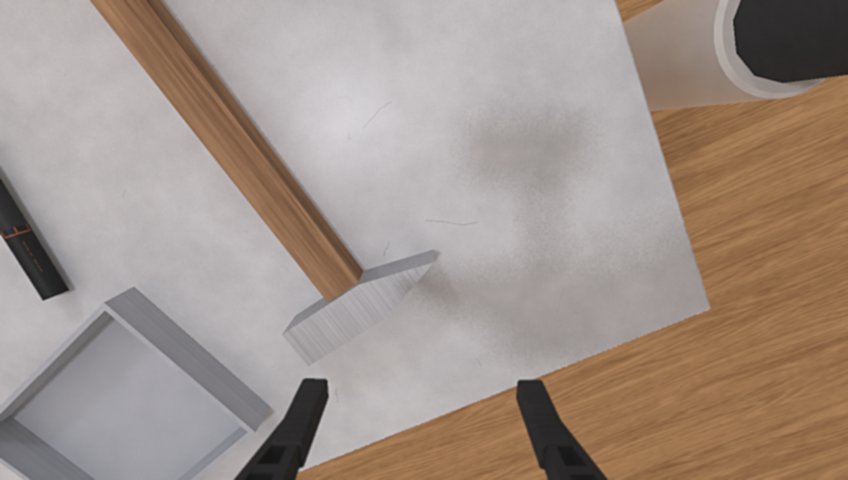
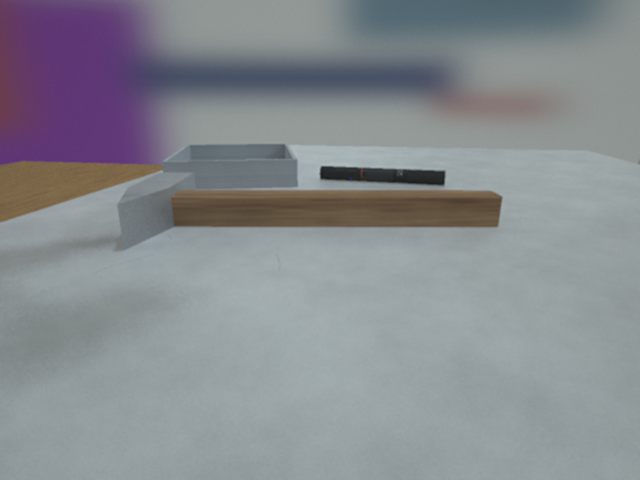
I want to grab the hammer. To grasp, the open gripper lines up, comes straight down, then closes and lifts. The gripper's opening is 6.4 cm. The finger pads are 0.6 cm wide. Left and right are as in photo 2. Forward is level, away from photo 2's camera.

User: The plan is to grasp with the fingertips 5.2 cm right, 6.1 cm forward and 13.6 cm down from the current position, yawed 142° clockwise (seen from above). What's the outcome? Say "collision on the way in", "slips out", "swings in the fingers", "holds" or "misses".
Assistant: misses
